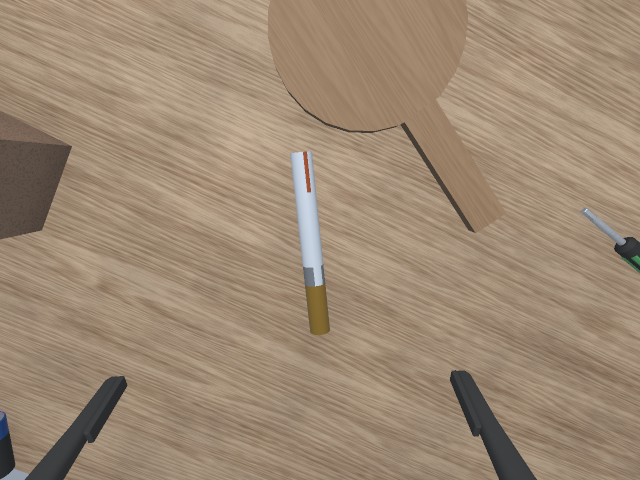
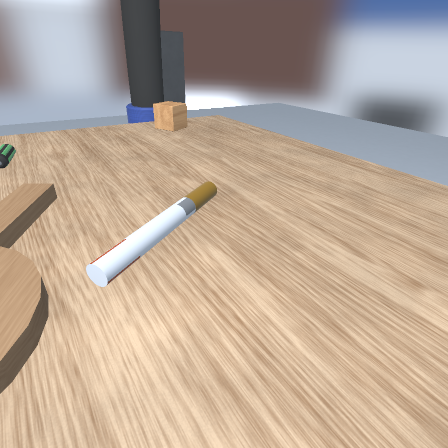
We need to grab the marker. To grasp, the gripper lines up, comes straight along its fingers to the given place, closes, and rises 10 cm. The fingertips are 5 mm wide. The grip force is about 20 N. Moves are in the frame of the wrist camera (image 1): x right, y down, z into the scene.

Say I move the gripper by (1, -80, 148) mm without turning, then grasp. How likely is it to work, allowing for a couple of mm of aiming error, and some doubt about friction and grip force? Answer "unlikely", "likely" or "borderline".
likely

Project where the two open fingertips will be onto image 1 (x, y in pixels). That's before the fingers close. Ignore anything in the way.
(234, 195) and (379, 192)

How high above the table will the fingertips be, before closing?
7 mm

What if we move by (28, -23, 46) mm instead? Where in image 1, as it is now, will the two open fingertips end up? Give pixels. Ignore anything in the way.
(239, 291) and (473, 287)

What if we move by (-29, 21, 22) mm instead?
(82, 411) and (355, 406)

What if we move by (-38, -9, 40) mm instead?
(89, 324) and (333, 320)

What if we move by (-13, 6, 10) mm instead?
(105, 385) and (404, 380)
